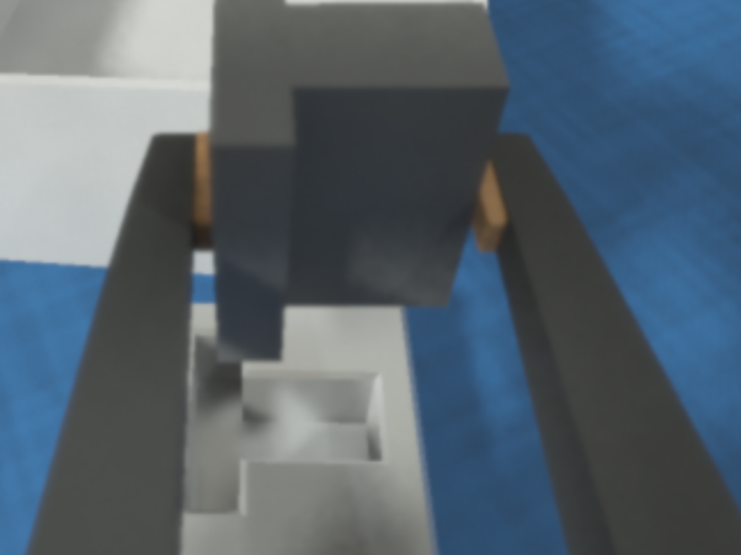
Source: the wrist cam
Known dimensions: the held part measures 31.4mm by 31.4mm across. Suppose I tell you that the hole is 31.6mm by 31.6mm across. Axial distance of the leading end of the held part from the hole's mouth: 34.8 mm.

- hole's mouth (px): (284, 414)
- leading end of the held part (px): (329, 264)
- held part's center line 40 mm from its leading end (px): (353, 47)
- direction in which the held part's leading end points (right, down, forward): [0.00, 0.70, 0.71]
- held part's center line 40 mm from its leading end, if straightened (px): (353, 41)
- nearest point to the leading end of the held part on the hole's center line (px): (292, 288)
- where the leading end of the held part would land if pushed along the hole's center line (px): (315, 391)

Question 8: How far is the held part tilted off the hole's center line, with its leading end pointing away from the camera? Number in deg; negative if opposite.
2

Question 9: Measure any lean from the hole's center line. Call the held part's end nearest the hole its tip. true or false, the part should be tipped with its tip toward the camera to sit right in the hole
true

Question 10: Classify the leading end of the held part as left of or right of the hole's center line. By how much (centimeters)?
right, 0.48 cm

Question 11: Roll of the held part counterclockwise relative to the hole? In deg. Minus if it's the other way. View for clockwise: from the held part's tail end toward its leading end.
1

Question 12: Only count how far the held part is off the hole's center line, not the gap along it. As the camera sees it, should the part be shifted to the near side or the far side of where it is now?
the near side

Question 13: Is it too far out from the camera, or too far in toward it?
Too far out from the camera, 5.0 mm.
